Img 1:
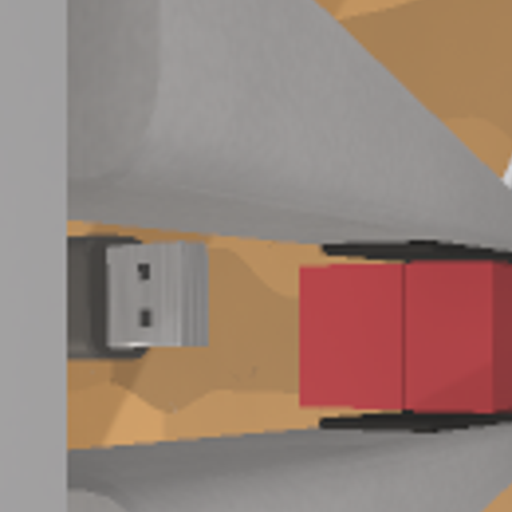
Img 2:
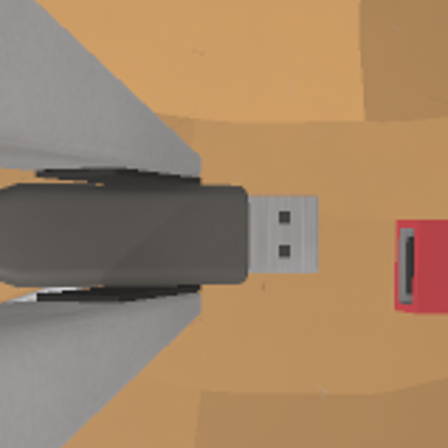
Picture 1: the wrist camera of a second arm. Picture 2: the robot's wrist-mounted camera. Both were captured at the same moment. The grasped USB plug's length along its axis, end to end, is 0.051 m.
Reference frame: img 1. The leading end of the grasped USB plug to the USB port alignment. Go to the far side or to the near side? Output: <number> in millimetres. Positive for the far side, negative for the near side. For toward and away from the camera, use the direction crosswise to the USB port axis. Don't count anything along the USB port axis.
0.8

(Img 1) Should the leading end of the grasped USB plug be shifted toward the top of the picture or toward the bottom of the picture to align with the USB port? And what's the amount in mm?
down, 4.9 mm

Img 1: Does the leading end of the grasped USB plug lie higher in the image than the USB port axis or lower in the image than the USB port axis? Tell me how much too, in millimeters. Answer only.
higher, 4.9 mm

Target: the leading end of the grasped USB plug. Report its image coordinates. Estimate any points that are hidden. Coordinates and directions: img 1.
[195, 293]

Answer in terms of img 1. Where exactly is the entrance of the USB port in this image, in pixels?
[320, 336]

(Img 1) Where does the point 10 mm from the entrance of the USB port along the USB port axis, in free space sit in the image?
[248, 336]

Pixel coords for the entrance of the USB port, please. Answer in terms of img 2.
[406, 266]

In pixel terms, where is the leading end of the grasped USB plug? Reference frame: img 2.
[314, 234]

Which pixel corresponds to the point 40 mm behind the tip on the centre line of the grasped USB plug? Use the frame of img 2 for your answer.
[56, 235]

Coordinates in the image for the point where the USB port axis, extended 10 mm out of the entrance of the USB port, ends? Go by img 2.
[350, 265]

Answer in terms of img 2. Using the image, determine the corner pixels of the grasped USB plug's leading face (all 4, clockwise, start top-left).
[309, 197], [319, 195], [319, 273], [309, 271]

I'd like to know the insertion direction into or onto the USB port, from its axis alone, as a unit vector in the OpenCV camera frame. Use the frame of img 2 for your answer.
[0.95, 0.02, 0.31]

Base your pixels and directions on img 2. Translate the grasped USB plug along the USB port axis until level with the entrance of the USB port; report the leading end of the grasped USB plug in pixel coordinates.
[409, 236]

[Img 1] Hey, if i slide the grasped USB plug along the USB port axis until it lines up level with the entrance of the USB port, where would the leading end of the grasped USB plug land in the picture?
[315, 292]

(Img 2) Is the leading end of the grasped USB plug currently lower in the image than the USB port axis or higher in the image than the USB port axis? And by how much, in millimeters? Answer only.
higher, 4.8 mm

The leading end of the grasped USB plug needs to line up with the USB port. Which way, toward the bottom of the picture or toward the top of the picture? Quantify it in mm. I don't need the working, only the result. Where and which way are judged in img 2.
down, 4.8 mm
